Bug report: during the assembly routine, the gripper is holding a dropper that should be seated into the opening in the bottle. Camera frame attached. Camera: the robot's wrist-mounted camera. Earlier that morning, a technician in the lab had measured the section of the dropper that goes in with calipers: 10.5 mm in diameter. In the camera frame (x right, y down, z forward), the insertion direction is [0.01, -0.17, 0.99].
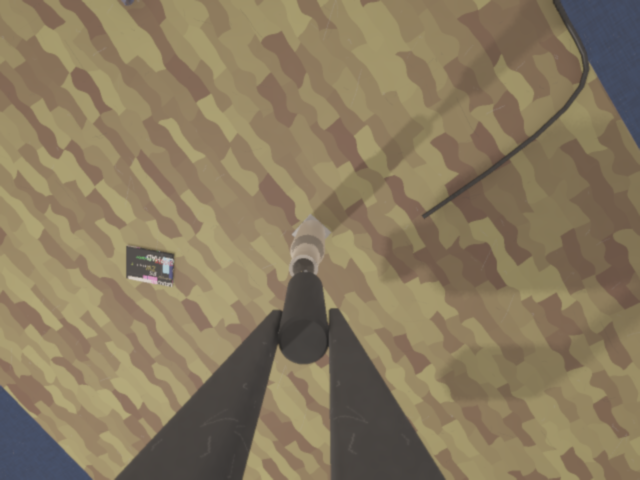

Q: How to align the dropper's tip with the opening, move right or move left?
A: left
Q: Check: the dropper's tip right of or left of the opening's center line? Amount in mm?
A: right, 1 mm
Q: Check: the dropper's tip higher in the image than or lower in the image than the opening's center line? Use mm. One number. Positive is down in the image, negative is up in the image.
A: 1
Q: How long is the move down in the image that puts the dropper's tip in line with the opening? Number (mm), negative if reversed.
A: -1
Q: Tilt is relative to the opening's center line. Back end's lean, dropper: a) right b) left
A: a
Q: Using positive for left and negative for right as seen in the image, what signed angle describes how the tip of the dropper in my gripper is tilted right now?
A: 3°
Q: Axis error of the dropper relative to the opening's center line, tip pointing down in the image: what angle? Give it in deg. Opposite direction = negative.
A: 1
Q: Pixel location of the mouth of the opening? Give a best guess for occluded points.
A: x=303, y=268
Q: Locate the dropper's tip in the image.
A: x=305, y=272
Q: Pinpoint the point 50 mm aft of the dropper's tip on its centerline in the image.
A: x=304, y=303
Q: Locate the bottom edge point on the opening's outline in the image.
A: x=303, y=279
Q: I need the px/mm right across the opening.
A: 2.0
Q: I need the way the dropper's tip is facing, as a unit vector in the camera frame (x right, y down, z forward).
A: [-0.03, -0.14, 0.99]
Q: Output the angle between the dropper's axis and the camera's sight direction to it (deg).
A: 13°
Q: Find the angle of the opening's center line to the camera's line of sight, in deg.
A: 14°
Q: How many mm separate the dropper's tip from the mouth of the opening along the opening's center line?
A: Hard to tell when looking along the axis: roughly 0 to 8 mm. A look from the side would settle it.
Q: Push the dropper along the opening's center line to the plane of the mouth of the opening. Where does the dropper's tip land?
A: x=306, y=270
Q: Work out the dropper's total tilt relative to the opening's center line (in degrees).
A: 3°
